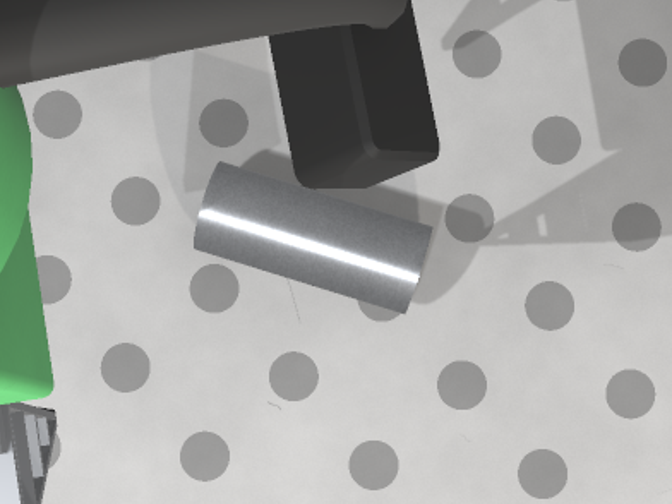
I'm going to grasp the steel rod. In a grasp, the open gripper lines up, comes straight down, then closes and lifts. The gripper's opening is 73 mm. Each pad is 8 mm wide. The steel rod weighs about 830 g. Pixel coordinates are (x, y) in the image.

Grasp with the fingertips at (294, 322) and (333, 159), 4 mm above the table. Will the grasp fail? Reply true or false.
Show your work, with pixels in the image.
Way in: clear.
The fingers overlap it by 35 mm from their tips.
Width at the pads: 38 mm
Once gripped, the pads press on it head-on.
Weight: about 830 g
Center of mass: (313, 238), 0 mm horizontally from the middle of where it's gripped
The pads can hold that.
Answer: false
